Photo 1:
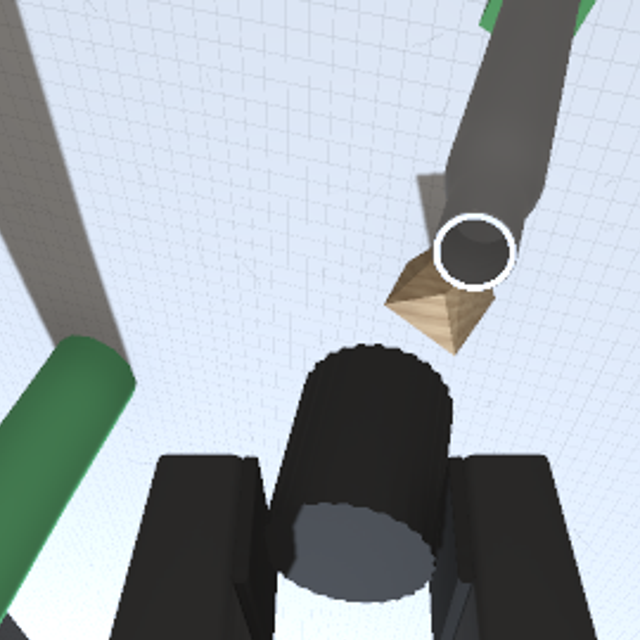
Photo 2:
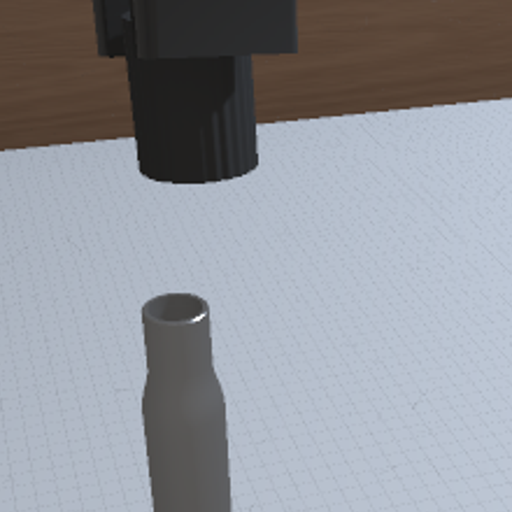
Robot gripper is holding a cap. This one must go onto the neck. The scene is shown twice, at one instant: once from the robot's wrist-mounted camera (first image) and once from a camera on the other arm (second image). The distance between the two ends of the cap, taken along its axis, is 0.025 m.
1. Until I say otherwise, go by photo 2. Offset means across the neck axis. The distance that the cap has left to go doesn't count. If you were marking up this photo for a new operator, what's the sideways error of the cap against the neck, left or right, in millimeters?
Right, 6.3 mm
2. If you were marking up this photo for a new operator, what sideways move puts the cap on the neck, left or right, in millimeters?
Left, 6.3 mm
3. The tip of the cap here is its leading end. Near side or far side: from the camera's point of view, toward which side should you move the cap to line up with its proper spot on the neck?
Far side
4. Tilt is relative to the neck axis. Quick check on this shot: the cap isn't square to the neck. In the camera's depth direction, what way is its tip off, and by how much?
Toward the camera, 5°
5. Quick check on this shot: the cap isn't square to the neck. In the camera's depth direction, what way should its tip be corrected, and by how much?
Away from the camera, 5°
